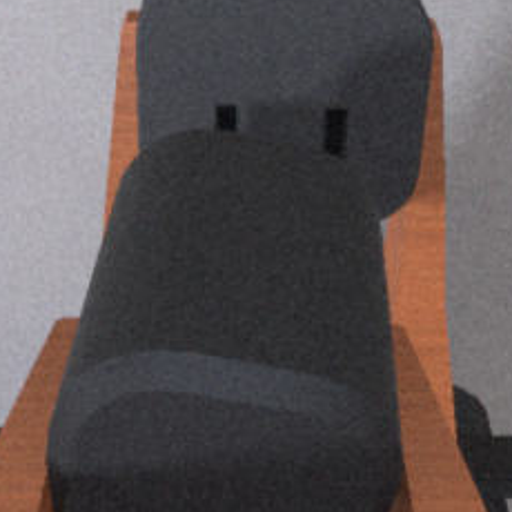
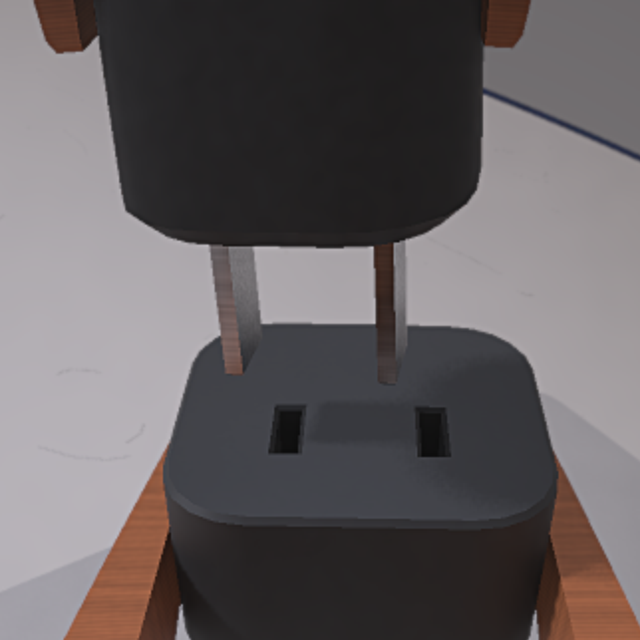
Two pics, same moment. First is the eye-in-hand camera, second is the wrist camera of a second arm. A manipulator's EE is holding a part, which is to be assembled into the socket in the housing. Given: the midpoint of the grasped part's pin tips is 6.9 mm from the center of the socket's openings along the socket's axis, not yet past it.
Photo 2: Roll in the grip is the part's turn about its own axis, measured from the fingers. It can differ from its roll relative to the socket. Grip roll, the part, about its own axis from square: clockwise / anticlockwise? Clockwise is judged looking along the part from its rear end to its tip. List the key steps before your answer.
Across its tip, its midline runs from (236, 358) to (402, 367)
Square in the fingers, that would run from (234, 365) to (402, 360)
So it's rolled about 9° clockwise
So: Clockwise

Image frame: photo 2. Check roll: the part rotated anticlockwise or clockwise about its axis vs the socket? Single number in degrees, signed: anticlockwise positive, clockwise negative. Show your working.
Across its tip, its midline runs from (236, 358) to (402, 367)
Matched to the socket, that would run from (234, 365) to (402, 360)
So it's rolled about 9° clockwise
So: -9

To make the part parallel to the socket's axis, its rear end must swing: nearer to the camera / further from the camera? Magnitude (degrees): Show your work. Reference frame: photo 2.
If it were straight, the part would be seen about 59° from end-on
It's seen about 59° from end-on
Its rear end leans 59 - 59 = 0°
So: 0°

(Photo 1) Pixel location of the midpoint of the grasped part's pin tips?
(250, 163)

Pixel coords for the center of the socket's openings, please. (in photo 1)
(280, 135)

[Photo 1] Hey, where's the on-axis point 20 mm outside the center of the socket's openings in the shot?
(286, 221)

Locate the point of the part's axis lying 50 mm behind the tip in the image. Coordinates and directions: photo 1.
(220, 471)

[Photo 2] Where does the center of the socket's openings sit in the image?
(360, 429)

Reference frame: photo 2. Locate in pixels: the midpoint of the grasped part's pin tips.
(318, 362)

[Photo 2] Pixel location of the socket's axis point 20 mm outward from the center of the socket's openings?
(363, 218)

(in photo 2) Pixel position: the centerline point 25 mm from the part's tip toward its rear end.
(297, 70)

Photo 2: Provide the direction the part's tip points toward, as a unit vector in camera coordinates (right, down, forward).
[0.04, 0.75, 0.66]

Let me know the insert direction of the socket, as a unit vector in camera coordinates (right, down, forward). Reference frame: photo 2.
[-0.01, 0.75, 0.66]

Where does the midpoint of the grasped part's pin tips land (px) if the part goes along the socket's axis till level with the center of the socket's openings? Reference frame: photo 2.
(318, 429)

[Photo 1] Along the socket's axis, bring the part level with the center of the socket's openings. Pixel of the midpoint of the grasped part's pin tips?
(249, 136)

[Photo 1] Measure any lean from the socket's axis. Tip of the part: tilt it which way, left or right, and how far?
3° to the left
